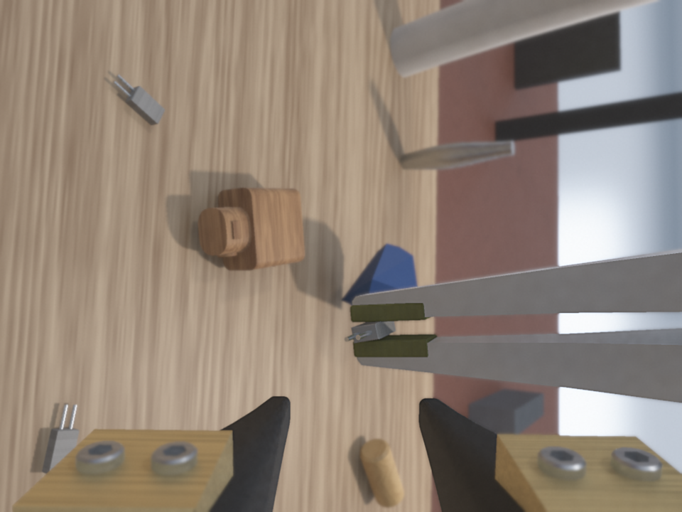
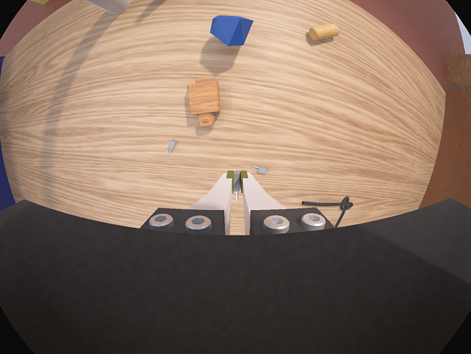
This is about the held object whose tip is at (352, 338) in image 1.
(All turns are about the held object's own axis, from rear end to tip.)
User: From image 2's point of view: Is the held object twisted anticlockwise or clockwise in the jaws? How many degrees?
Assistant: Clockwise, 8°
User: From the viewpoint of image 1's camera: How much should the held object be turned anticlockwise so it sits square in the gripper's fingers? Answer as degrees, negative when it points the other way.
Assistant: -8
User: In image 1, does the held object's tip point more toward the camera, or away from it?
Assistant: Toward
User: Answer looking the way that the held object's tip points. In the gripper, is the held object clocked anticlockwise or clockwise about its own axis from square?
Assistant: Clockwise
